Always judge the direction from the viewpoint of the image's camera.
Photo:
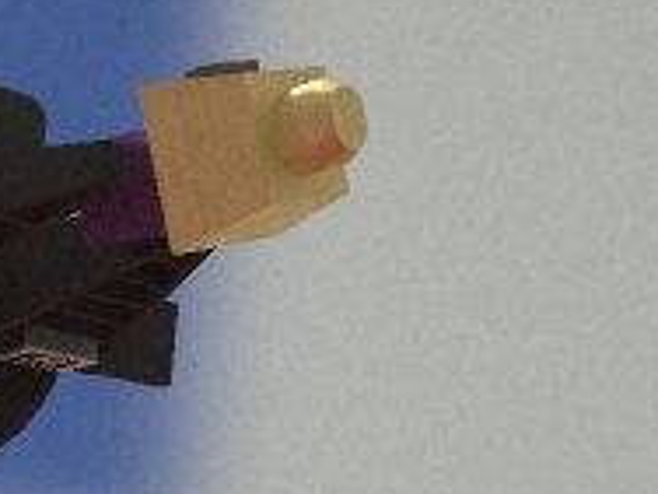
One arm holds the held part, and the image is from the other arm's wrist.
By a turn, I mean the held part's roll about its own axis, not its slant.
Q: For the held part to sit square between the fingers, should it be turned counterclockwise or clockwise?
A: clockwise
